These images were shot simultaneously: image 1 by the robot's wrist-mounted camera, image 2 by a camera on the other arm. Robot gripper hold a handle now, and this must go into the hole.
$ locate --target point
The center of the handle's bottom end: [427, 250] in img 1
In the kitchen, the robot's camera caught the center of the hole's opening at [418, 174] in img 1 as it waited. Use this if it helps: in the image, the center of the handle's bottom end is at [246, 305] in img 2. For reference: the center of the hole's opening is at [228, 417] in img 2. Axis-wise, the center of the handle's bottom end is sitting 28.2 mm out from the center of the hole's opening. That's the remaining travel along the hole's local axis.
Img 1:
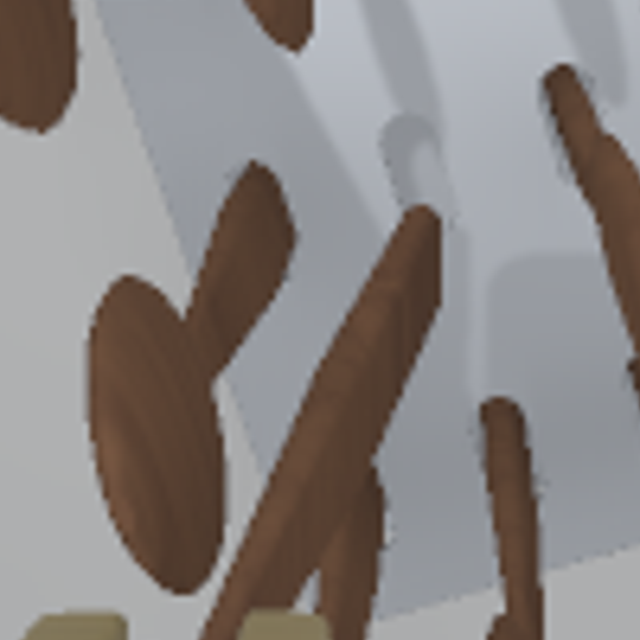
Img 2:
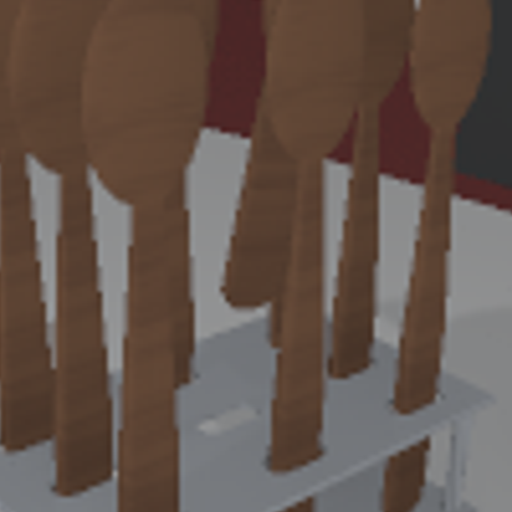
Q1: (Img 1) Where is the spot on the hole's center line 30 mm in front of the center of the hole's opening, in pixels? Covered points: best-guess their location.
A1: [414, 218]
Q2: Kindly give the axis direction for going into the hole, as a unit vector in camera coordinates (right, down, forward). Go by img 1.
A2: [0.00, -0.22, 0.98]
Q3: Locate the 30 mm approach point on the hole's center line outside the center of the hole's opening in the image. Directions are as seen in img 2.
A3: [232, 303]
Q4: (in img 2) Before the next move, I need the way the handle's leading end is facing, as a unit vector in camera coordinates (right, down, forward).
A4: [-0.14, 0.78, 0.61]
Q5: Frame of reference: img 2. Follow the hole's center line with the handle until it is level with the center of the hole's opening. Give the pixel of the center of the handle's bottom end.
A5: [242, 411]
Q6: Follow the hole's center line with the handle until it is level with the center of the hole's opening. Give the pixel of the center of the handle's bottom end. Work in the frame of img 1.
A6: [429, 205]
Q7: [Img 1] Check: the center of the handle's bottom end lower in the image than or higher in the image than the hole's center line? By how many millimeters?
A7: lower, 4.3 mm
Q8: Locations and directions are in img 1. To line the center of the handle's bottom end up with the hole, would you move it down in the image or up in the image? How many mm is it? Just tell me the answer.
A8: up, 4.3 mm
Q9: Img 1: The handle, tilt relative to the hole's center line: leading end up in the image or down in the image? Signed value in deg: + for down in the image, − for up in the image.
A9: -5.8
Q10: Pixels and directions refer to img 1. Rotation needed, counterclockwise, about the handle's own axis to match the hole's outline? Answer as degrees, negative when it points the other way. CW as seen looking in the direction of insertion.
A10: 17.3
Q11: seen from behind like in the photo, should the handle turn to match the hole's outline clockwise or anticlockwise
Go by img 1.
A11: anticlockwise
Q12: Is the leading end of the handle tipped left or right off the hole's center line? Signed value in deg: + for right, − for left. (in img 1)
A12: 8.3
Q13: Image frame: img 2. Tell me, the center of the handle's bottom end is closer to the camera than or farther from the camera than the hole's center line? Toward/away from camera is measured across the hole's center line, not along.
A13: farther
